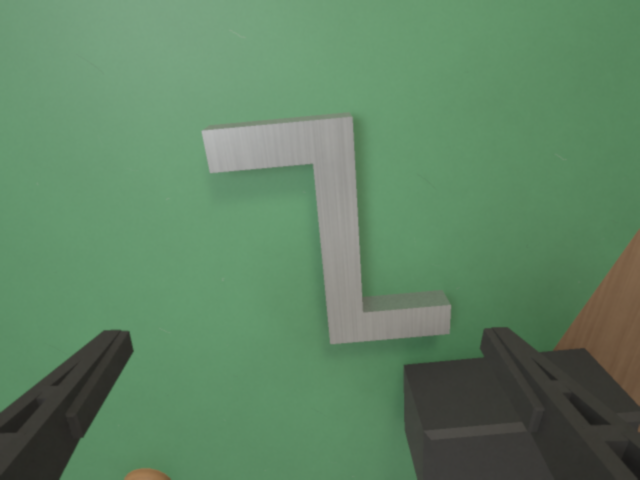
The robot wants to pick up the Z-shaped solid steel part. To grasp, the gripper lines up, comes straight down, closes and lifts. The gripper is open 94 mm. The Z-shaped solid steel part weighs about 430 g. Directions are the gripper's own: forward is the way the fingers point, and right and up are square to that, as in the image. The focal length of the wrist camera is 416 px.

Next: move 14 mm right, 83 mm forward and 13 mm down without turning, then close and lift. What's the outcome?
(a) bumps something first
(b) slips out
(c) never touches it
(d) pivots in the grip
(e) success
c

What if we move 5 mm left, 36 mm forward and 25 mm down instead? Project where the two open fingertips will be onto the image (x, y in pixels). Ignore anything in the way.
(167, 334) and (419, 332)

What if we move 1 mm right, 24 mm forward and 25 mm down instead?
(175, 354) and (445, 352)

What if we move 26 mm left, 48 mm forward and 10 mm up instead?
(105, 234) and (365, 234)
